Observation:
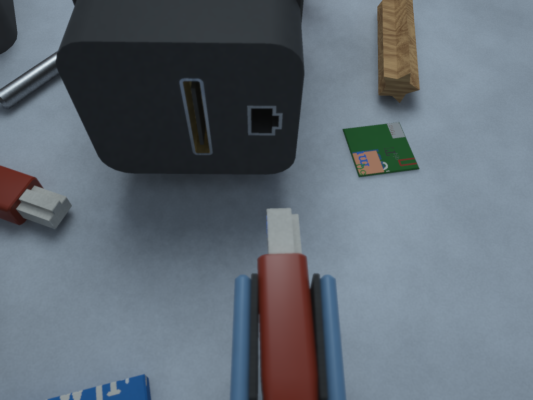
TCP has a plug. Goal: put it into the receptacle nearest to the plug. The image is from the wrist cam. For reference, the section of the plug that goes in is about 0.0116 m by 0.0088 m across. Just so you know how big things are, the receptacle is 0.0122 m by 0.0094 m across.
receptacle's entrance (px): (261, 121)
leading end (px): (278, 218)
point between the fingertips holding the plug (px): (284, 287)
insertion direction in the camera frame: [0.00, -0.84, 0.54]
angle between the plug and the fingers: 2°
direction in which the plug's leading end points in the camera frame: [-0.04, -0.84, 0.54]
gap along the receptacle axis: 40.4 mm
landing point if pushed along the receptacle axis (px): (276, 113)
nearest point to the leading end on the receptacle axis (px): (260, 225)
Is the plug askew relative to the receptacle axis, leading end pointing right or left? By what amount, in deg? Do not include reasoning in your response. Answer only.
left, 2°
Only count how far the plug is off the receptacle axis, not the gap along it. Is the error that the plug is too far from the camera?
No
